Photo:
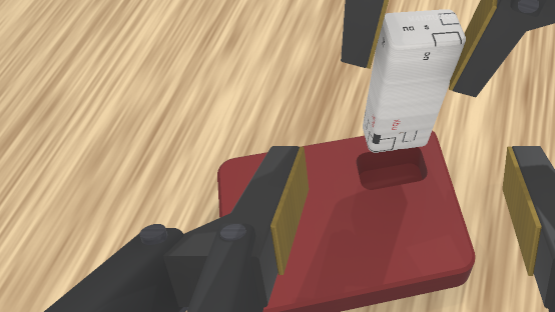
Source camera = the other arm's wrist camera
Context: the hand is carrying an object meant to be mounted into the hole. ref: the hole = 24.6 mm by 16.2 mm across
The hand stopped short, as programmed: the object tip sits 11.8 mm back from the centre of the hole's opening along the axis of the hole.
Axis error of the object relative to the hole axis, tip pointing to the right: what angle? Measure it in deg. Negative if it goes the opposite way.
-8
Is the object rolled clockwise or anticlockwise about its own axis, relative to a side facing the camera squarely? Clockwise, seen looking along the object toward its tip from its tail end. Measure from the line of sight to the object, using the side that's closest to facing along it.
Anticlockwise
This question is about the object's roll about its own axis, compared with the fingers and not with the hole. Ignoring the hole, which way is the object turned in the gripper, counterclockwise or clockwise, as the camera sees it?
It's turned counterclockwise in the gripper.
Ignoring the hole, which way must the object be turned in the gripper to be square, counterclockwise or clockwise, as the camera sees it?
It must be turned clockwise in the gripper.
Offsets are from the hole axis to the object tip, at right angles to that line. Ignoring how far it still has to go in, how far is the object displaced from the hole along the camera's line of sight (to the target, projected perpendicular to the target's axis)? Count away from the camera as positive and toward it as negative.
+6 mm
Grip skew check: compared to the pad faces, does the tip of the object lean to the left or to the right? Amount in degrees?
Right, 4 degrees
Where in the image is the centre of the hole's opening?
(391, 166)
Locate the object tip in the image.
(394, 135)
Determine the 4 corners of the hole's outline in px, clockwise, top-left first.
(354, 154), (419, 143), (430, 179), (362, 191)
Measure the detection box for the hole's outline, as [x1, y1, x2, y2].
[354, 143, 430, 191]
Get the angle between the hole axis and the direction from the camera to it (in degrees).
32 degrees
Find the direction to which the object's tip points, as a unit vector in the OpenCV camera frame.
[-0.15, 0.49, 0.86]
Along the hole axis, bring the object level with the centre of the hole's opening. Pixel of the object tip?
(394, 153)
